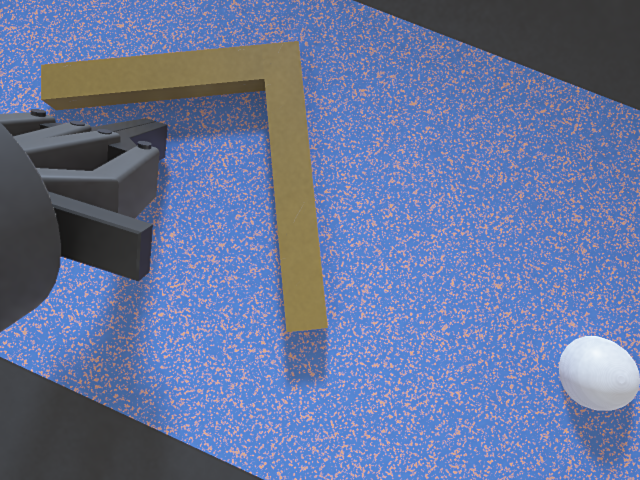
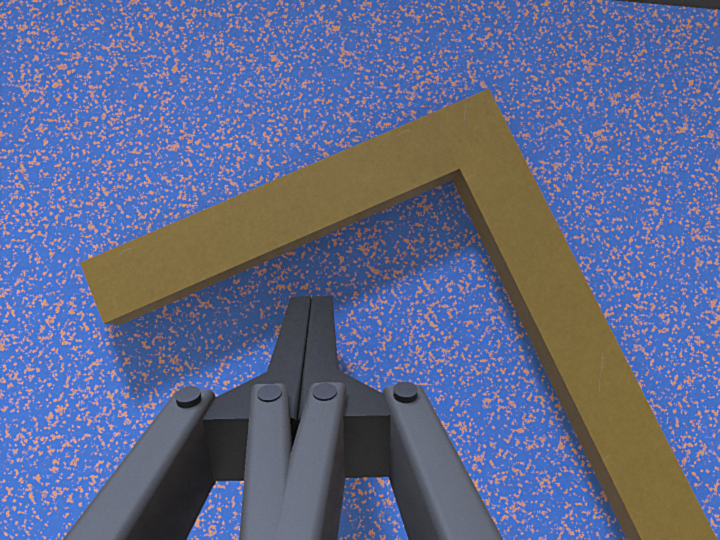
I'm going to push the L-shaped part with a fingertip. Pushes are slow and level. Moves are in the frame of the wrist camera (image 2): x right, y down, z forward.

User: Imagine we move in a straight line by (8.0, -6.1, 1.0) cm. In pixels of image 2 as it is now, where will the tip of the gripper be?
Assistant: (592, 105)

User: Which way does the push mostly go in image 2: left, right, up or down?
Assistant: right

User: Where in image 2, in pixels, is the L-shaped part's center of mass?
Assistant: (435, 275)

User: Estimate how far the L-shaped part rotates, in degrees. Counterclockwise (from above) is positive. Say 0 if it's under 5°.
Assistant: -21

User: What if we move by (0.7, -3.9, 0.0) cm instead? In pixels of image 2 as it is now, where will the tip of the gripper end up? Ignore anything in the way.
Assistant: (337, 175)
